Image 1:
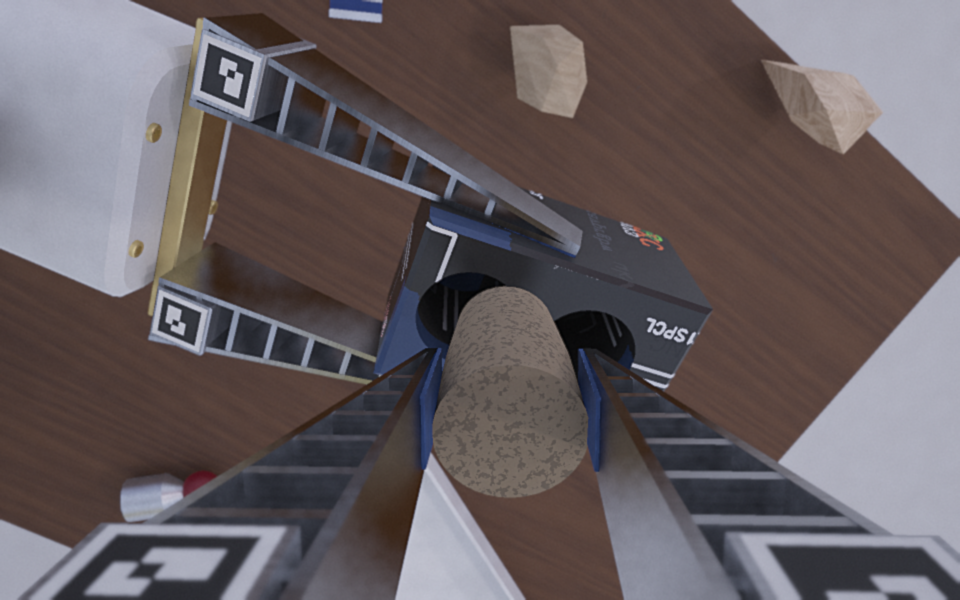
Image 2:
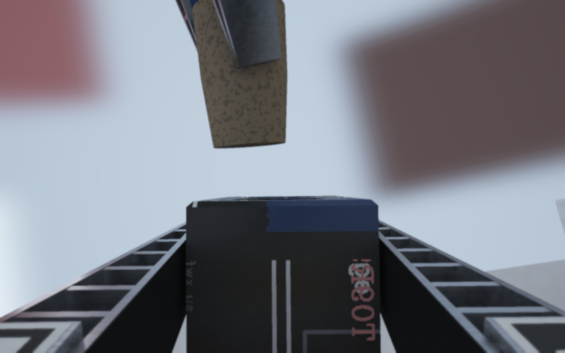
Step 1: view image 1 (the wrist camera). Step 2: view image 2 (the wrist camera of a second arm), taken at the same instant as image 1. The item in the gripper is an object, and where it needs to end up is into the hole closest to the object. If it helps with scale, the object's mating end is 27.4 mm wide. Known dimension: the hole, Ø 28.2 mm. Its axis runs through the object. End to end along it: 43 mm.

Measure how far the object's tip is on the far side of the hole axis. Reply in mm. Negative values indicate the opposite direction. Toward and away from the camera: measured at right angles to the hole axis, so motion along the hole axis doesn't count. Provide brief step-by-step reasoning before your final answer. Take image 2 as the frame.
Image 2: leading end at (249, 145), hole at (279, 198)
Image 1: leading end at (505, 330), hole at (468, 319)
Let g be the gap along the axis, d the offset away from image 2's camera, and s the offset to the right in image 2
s ≈ -9.0 mm
In image 2 it looks 17.2 mm out along the axis: 1.0 g + 0.02 d = 17.2
In image 1 it looks 8.7 mm across the axis (right is positive): 0.95 d - 0.32 s = 8.7
Solving: g = 17.1 mm, d = 6.1 mm
=> 6.1

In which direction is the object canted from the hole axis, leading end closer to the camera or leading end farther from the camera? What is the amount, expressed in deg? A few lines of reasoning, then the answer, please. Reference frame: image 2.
Leading end at (249, 145)
20 mm back along its center line: (244, 82)
If it were straight, that would be at (249, 83)
The difference has a component of 1.0 px closer to the camera
At about 0.82 px/mm, that's 1.0 / 0.82 = 1.2 mm
Its tail end leans asin(1.2 / 20) = 3° that way, so its leading end points farther from the camera
=> 3 degrees farther

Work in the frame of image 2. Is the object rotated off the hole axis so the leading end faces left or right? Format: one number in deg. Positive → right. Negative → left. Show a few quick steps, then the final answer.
Leading end at (249, 145)
20 mm back along its center line: (244, 82)
If it were straight, that would be at (249, 83)
The difference has a component of 4.3 px left
At about 3.14 px/mm, that's 4.3 / 3.14 = 1.4 mm
Its tail end leans asin(1.4 / 20) = 4° that way, so its leading end points right
=> 4

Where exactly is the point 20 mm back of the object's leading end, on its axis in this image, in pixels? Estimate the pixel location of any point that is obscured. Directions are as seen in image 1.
(507, 372)

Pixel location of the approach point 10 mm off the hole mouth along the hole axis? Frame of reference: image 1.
(469, 339)

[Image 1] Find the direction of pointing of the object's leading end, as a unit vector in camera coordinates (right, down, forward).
[0.01, -0.40, 0.91]

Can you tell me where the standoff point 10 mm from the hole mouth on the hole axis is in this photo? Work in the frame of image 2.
(278, 166)

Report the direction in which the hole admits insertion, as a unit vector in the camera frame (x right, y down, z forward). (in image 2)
[0.01, 1.00, -0.03]

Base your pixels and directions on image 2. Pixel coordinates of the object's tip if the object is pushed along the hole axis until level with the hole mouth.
(250, 198)

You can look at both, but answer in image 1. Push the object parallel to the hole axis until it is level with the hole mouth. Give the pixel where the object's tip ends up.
(501, 297)
